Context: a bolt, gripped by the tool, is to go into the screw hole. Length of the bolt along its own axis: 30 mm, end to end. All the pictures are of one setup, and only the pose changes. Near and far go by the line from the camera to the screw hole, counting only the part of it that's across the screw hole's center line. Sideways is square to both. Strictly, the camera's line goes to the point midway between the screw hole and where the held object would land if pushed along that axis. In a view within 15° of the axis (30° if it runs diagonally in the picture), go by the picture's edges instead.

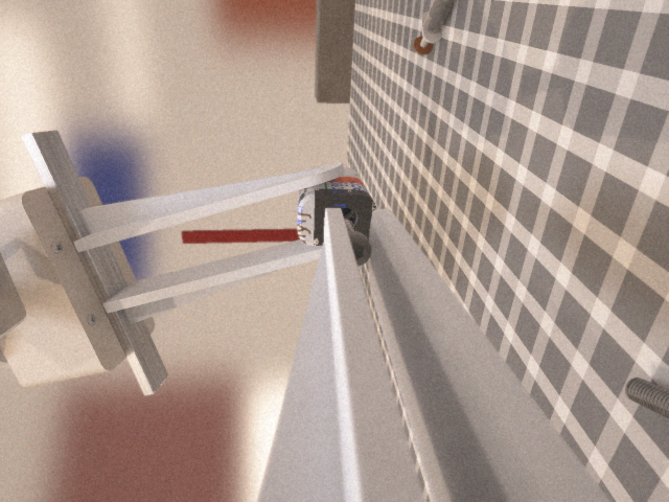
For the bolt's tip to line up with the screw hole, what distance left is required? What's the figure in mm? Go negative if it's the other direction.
-1
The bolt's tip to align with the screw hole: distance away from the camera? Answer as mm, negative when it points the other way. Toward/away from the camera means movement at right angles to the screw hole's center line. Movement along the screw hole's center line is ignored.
0
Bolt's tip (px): x=345, y=227

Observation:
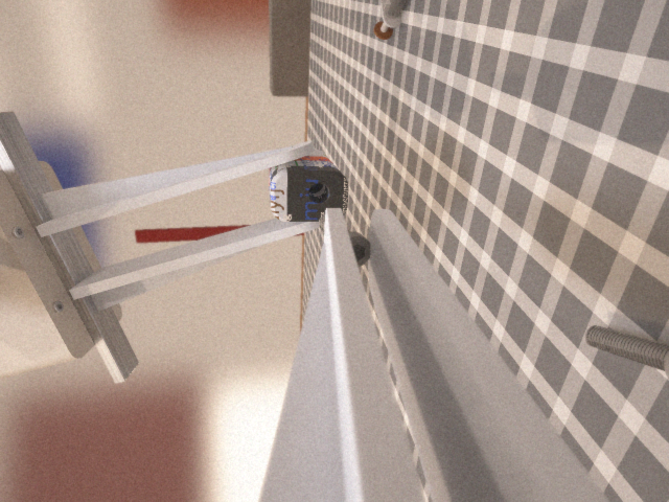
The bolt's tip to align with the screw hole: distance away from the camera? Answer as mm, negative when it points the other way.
-5
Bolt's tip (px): x=326, y=222
